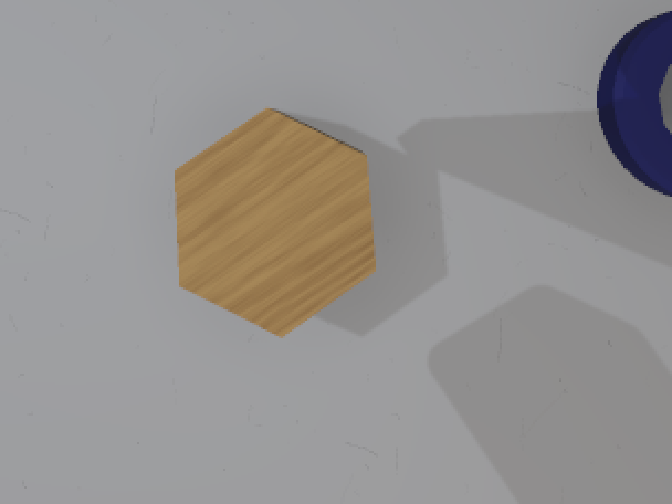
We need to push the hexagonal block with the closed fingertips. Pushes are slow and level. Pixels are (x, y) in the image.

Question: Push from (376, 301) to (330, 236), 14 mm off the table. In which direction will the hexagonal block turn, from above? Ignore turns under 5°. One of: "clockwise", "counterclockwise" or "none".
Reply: counterclockwise

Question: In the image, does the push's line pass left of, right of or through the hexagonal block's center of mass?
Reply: Right of it

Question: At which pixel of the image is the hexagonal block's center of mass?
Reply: (279, 212)

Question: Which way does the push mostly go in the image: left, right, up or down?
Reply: up
